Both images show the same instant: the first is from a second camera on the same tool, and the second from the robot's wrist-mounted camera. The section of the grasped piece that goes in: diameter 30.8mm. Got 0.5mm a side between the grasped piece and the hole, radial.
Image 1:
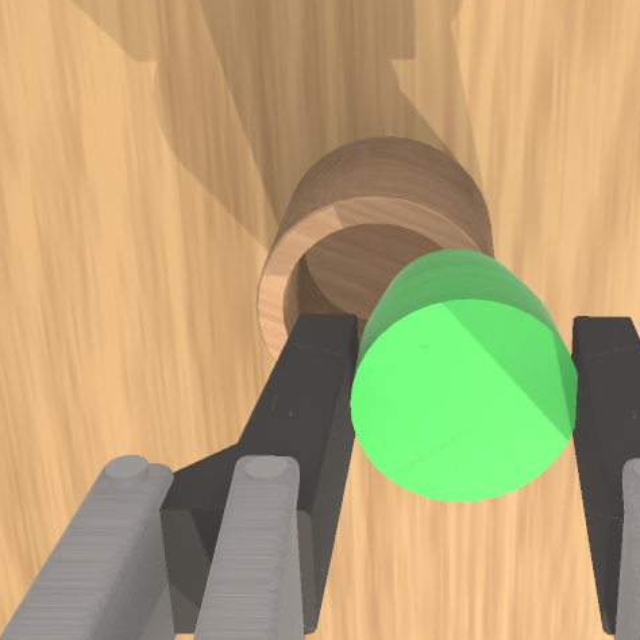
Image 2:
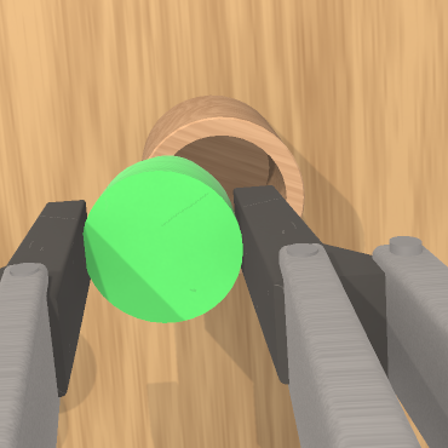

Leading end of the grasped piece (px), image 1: (454, 317)
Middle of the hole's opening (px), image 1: (378, 312)
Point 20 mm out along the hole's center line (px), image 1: (370, 367)
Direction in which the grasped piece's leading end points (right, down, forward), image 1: [-0.09, -0.39, 0.92]
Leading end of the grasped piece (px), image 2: (168, 204)
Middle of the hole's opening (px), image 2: (220, 198)
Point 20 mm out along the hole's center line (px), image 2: (227, 225)
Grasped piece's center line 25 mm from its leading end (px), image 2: (162, 239)
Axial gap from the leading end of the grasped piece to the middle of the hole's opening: 1.7 mm
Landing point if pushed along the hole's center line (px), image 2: (168, 202)
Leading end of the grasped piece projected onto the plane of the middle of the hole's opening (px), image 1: (454, 313)
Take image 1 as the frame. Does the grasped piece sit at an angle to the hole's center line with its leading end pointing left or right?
Left
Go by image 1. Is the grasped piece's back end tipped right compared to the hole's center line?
Yes
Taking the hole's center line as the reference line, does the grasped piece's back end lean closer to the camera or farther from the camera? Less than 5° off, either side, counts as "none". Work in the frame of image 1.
none
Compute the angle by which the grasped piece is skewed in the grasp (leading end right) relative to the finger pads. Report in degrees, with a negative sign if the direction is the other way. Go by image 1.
-4.4
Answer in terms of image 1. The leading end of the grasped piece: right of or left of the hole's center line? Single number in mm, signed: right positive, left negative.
12.7
